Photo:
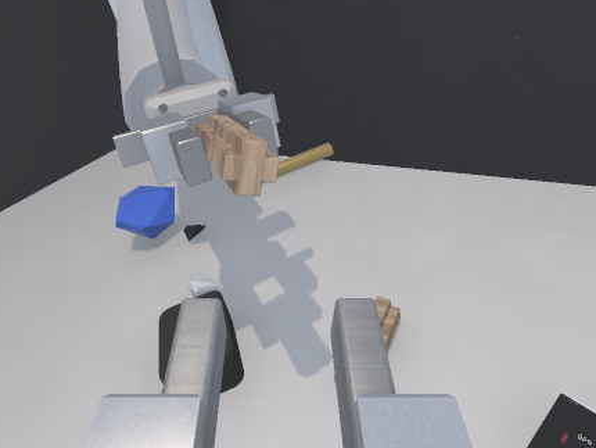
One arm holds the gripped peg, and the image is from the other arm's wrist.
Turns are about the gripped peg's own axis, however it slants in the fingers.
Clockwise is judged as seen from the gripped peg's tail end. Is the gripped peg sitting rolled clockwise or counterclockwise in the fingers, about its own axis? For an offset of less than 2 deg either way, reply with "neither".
counterclockwise
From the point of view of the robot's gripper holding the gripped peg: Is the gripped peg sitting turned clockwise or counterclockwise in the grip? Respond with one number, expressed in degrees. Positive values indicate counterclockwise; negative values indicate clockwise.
21
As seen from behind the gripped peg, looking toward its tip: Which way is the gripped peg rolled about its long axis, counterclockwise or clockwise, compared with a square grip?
counterclockwise
